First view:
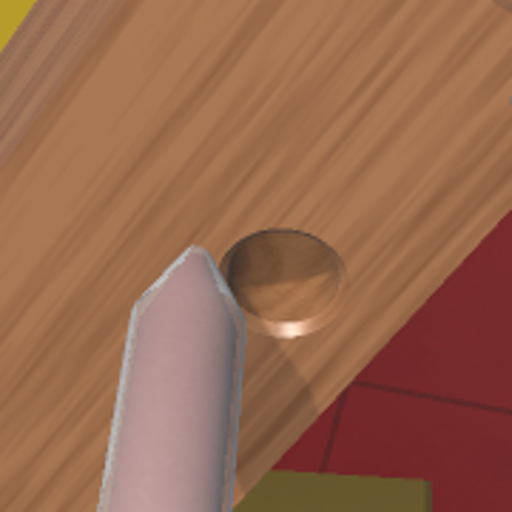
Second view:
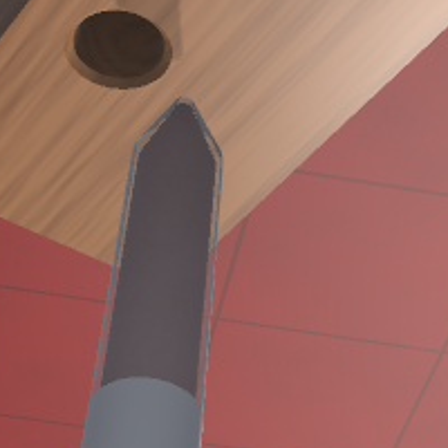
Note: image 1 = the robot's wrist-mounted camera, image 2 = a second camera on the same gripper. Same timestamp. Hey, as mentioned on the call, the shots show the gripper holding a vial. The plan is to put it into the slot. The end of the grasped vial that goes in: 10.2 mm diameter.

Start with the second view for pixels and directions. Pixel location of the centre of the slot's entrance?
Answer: x=118, y=50
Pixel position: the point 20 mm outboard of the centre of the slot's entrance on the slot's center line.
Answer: x=95, y=183
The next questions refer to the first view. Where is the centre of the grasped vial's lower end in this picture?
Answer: x=196, y=256
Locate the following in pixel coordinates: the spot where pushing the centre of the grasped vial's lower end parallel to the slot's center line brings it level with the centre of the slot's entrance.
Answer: x=200, y=234
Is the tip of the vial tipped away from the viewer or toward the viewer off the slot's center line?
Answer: toward
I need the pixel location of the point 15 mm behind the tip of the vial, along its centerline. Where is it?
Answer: x=181, y=374
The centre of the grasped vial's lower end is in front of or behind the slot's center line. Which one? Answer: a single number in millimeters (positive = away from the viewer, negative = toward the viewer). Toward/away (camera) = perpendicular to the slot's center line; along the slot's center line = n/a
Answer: -5
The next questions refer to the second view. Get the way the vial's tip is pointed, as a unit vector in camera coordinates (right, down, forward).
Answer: [0.06, -0.54, 0.84]
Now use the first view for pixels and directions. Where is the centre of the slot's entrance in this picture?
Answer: x=282, y=283
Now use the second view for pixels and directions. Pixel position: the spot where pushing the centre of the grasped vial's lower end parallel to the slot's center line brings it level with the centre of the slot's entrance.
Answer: x=186, y=84
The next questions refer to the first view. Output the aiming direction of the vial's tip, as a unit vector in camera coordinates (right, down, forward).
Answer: [0.06, -0.54, 0.84]
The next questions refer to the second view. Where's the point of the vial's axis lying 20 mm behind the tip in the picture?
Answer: x=168, y=233
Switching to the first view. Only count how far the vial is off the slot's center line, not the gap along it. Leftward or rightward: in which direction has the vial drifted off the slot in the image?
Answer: Leftward
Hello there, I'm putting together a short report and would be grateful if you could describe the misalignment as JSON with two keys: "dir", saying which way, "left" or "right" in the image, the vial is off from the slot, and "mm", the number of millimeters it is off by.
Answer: {"dir": "left", "mm": 8}
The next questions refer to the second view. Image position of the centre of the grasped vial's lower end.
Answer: x=184, y=105
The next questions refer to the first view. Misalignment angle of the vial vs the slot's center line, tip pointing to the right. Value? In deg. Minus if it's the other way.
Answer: -1
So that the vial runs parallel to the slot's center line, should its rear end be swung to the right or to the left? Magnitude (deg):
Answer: 1 degree left
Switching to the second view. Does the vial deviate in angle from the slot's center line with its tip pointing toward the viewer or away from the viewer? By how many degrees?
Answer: 5 degrees away
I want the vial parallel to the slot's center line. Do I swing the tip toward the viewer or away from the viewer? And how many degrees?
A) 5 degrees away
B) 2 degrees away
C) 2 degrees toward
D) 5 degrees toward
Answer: D
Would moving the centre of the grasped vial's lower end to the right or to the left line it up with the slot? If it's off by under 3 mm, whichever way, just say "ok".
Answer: left
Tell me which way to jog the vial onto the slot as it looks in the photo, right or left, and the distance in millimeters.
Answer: Left, 8 millimeters
